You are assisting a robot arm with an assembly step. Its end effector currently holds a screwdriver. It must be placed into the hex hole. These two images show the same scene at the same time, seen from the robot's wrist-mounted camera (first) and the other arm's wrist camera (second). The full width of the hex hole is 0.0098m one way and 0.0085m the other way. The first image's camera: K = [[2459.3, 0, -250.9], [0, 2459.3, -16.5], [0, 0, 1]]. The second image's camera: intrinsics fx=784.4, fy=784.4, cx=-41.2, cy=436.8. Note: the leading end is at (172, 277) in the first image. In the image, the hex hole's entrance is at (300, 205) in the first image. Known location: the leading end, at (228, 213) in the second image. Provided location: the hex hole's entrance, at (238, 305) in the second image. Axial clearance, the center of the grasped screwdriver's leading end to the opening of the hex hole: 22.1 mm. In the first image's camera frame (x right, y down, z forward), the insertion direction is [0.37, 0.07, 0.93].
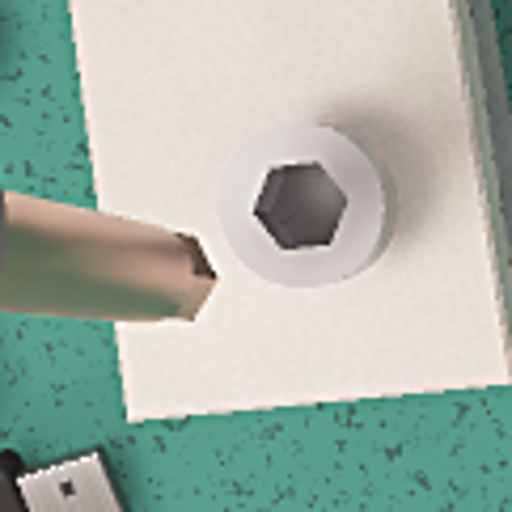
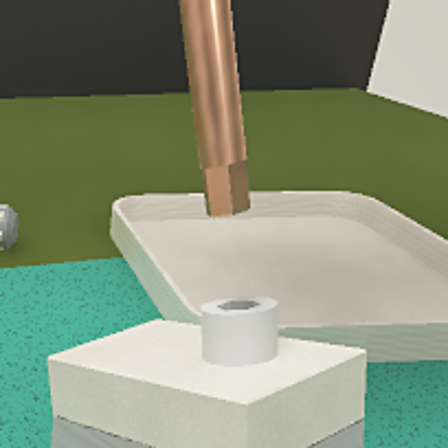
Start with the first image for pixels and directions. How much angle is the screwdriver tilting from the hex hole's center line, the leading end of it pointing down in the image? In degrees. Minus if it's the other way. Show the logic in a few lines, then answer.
Leading end at (172, 277)
30 mm back along its center line: (79, 263)
If it were straight, that would be at (97, 291)
The difference has a component of 27.6 px up in the image
At about 12.06 px/mm, that's 27.6 / 12.06 = 2.3 mm
Its tail end leans asin(2.3 / 30) = 4° that way, so its leading end points down in the image
=> 4
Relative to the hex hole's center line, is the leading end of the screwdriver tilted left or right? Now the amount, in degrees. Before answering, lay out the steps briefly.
Leading end at (172, 277)
30 mm back along its center line: (79, 263)
If it were straight, that would be at (97, 291)
The difference has a component of 17.7 px left
At about 11.75 px/mm, that's 17.7 / 11.75 = 1.5 mm
Its tail end leans asin(1.5 / 30) = 3° that way, so its leading end points right
=> Right, 3 degrees
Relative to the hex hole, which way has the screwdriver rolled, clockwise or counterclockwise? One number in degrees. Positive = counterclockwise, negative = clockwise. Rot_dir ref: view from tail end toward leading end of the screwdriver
-9
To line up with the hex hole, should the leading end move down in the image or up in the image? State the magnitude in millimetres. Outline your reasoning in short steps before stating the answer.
Leading end at (172, 277), hex hole at (300, 205)
Gap along the axis ≈ 22.1 mm
Pushed straight in, it lands at (217, 269)
Its miss has a component of 64.7 px down in the image
Scale that way ≈ 9.82 px/mm
Offset = 64.7 / 9.82 = 6.6 mm
=> Up, 6.6 mm
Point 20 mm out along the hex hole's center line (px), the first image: (266, 208)
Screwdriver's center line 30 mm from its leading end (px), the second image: (210, 58)
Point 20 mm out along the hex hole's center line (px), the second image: (237, 215)
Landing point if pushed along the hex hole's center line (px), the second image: (230, 317)
